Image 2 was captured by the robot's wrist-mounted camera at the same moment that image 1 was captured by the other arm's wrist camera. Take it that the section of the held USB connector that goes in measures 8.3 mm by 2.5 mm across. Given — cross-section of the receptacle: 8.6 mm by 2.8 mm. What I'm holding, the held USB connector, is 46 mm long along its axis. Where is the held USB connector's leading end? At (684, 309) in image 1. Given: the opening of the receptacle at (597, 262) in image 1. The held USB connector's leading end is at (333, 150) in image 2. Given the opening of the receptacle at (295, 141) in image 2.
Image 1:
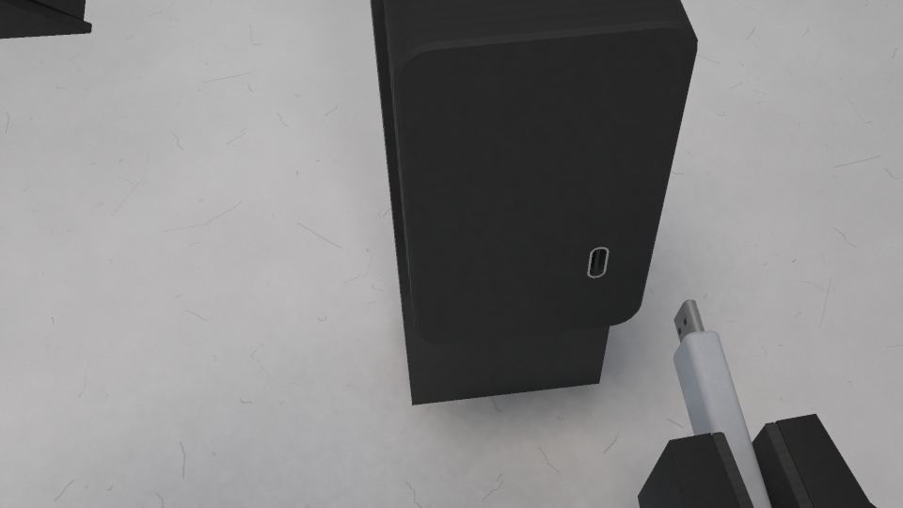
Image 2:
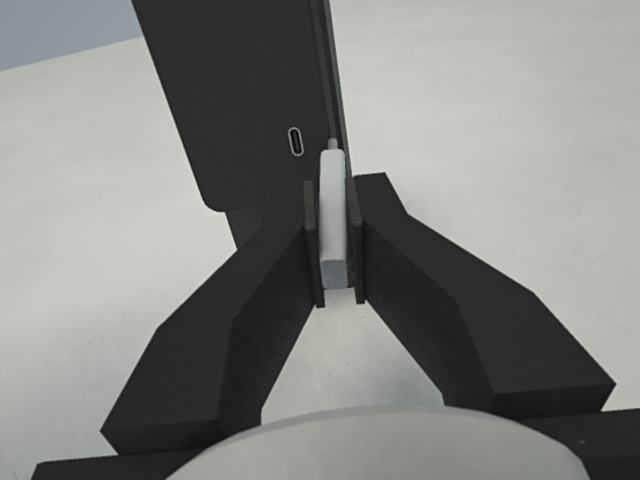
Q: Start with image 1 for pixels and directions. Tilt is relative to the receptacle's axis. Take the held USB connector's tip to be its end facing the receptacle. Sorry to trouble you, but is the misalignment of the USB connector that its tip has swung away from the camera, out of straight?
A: No
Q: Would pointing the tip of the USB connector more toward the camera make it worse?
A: Yes
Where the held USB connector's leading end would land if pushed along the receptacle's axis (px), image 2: (334, 129)
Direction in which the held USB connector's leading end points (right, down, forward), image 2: [0.02, -0.70, 0.71]
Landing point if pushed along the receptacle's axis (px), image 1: (663, 247)
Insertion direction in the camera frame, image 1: [-0.12, -0.77, 0.63]
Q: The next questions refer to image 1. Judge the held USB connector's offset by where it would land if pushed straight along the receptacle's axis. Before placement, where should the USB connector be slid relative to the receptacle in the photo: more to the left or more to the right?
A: It should be slid more to the left.
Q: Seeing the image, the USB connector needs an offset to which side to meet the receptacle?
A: The left
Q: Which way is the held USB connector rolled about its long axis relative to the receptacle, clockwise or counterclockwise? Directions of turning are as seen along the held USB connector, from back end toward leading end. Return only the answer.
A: Clockwise
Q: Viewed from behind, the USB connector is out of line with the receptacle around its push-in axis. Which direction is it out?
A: Clockwise
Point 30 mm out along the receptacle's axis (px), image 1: (634, 396)
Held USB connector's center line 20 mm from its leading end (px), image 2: (333, 196)
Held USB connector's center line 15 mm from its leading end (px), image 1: (706, 385)
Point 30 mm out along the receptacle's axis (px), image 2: (285, 191)
